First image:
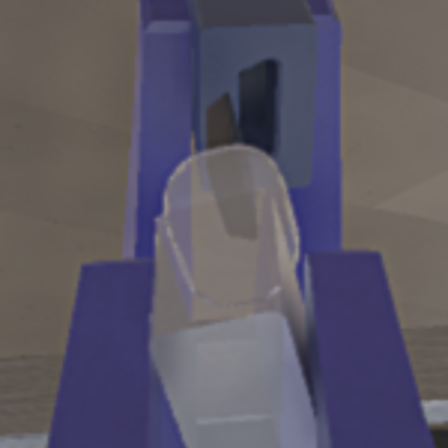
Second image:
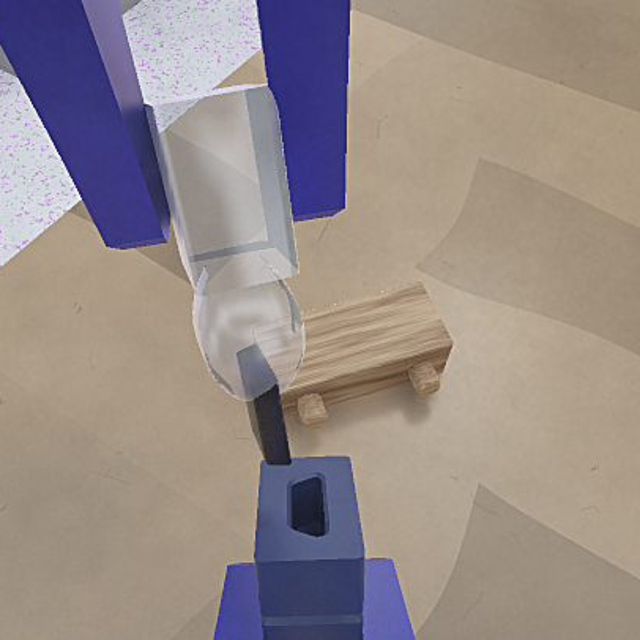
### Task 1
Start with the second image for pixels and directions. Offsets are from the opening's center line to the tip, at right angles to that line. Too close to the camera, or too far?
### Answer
Too far.
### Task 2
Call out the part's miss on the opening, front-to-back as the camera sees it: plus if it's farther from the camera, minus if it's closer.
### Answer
+2 mm
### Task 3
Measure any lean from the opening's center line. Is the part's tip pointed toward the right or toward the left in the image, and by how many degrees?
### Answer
Toward the right, 5°
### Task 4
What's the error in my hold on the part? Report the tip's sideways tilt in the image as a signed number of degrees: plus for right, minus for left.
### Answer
5°
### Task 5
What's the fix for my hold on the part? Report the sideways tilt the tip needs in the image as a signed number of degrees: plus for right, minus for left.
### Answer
-5°
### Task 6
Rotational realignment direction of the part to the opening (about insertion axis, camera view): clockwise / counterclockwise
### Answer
clockwise
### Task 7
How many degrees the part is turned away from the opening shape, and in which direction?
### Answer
15° counterclockwise
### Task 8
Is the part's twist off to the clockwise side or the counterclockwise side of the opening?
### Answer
counterclockwise
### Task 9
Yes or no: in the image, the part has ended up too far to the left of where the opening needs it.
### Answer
Yes
